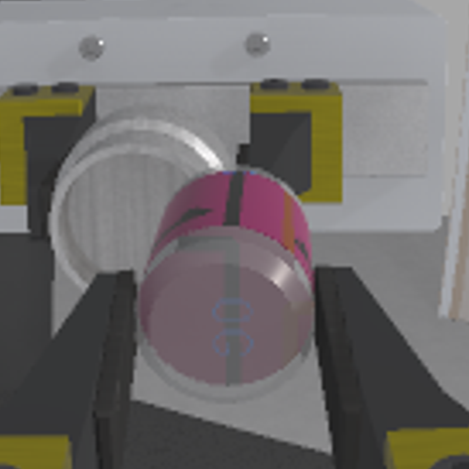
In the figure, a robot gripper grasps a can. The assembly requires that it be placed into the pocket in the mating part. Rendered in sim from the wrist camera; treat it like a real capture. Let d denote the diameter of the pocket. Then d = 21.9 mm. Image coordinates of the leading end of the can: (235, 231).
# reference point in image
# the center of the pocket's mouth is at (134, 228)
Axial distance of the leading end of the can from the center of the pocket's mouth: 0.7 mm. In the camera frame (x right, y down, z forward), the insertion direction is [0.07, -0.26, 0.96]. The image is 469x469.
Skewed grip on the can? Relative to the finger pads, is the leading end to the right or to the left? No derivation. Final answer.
right
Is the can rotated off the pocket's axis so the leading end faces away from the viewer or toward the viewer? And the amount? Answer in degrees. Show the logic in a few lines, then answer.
Leading end at (235, 231)
30 mm back along its center line: (223, 325)
If it were straight, that would be at (228, 311)
The difference has a component of 15.3 px away from the viewer
At about 8.3 px/mm, that's 15.3 / 8.3 = 1.8 mm
Its back end leans asin(1.8 / 30) = 3° that way, so its leading end points toward the viewer
Answer: toward, 3°
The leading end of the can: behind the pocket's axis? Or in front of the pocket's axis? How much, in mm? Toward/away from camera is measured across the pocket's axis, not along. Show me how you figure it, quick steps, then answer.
Leading end at (235, 231), pocket at (134, 228)
Gap along the axis ≈ 0.7 mm
Pushed straight in, it lands at (235, 229)
Its miss has a component of 22.4 px toward the viewer
Scale that way ≈ 6.84 px/mm
Offset = 22.4 / 6.84 = 3.3 mm
Answer: in front, 3.3 mm
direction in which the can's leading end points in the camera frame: [0.09, -0.32, 0.94]
